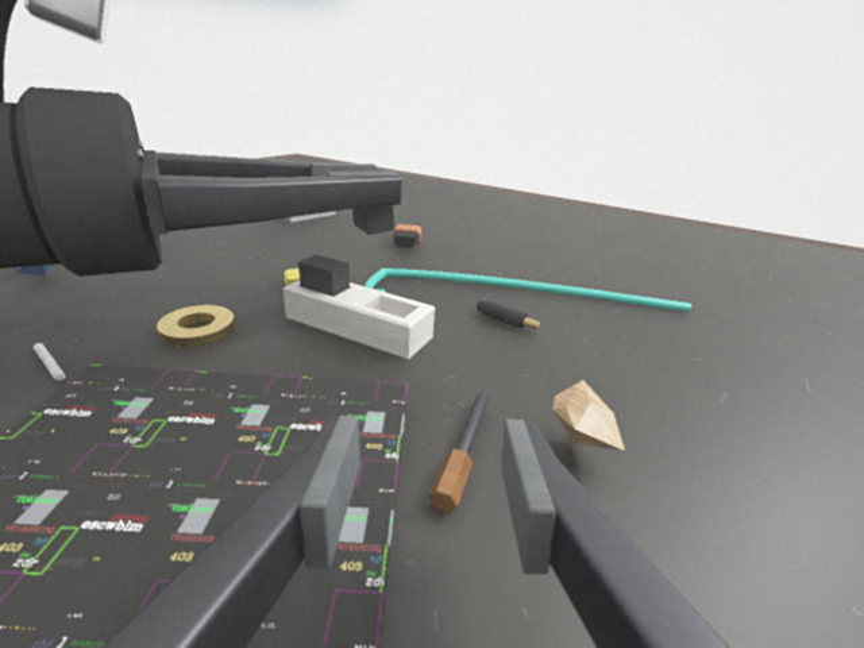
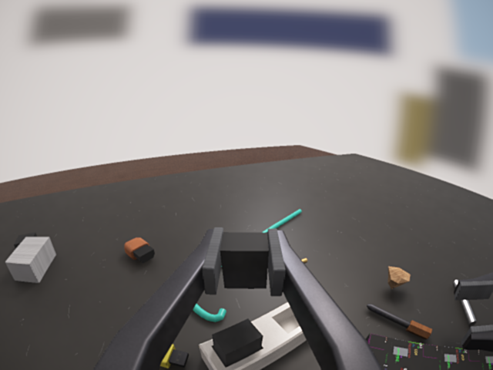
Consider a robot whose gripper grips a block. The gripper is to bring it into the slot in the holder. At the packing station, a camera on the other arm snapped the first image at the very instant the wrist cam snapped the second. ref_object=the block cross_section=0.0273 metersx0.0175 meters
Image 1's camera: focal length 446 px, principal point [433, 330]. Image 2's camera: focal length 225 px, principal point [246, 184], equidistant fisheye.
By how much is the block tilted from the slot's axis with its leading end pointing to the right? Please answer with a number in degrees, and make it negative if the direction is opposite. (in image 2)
2
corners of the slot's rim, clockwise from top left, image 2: [271, 317], [299, 300], [316, 314], [288, 333]
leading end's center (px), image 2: [245, 279]
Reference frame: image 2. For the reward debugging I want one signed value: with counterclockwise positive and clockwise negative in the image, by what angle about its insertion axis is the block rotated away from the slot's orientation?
-34°
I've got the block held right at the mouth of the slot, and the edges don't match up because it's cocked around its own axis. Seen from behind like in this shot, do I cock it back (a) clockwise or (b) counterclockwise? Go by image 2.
b
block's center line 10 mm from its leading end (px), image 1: [372, 212]
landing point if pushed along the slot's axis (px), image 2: [244, 312]
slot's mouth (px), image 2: [294, 316]
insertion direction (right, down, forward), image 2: [-0.03, 0.94, 0.33]
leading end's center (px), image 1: [373, 227]
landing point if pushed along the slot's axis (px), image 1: [374, 281]
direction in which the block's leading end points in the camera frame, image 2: [0.01, 0.91, 0.42]
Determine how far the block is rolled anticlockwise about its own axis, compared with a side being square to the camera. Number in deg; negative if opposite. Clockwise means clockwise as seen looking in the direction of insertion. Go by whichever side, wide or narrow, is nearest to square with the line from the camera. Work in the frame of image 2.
-2
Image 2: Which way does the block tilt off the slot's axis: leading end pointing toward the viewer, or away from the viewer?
away
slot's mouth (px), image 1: [391, 306]
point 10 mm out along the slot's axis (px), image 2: [296, 308]
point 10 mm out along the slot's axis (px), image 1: [391, 291]
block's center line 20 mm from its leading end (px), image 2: [245, 258]
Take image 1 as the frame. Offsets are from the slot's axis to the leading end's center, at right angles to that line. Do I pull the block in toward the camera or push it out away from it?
Pull it in toward the camera, 37.4 mm.
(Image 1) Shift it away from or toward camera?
Toward
